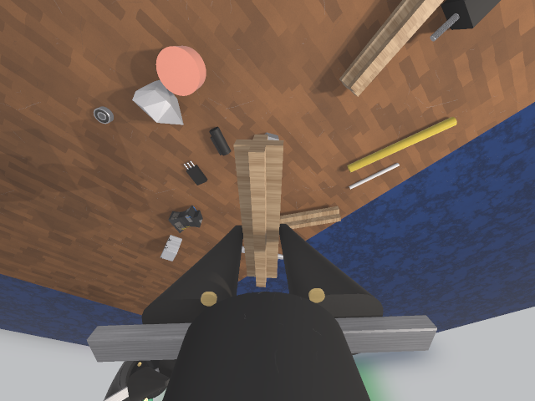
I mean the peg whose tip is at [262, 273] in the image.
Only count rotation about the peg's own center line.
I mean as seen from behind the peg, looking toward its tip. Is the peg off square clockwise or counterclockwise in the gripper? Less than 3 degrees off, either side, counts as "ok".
Clockwise
